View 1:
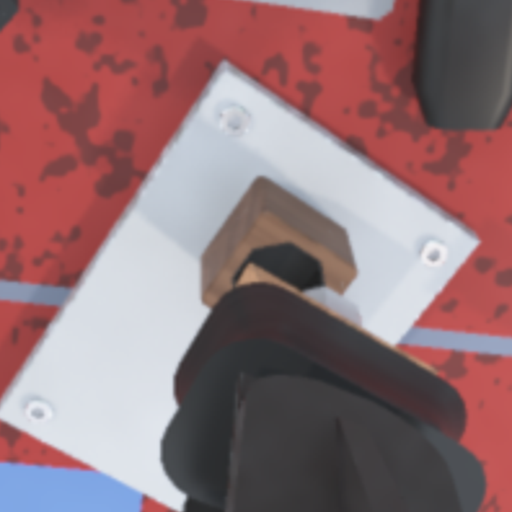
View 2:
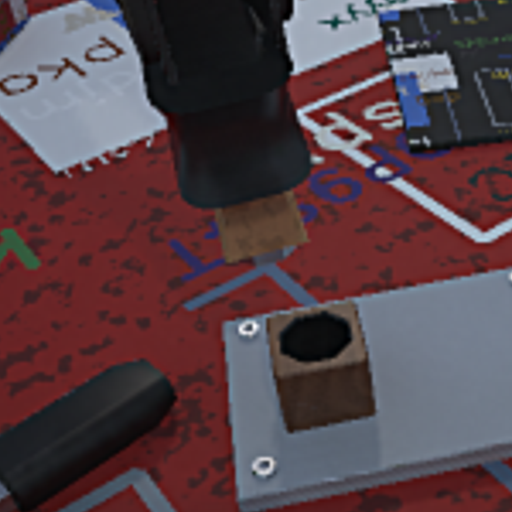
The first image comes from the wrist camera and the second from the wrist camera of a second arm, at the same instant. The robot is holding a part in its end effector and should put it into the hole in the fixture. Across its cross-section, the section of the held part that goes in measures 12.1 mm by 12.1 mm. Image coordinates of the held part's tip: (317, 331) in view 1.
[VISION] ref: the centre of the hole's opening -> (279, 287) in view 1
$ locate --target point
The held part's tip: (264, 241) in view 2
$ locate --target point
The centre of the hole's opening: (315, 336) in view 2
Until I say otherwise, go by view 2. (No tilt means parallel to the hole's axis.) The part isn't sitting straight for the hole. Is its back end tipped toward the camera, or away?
Toward
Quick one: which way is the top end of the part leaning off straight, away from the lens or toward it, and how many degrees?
Toward the lens, 6°
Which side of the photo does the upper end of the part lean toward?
The left.
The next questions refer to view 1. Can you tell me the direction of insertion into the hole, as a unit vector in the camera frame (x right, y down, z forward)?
[-0.07, -0.56, 0.82]
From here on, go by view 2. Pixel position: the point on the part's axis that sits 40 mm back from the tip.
(210, 43)
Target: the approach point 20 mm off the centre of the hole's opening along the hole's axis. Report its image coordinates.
(300, 253)
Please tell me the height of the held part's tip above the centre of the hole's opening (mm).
23.6 mm
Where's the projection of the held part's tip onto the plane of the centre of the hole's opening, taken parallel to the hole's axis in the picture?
(285, 340)
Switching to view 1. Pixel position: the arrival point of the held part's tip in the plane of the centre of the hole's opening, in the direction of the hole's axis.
(303, 259)
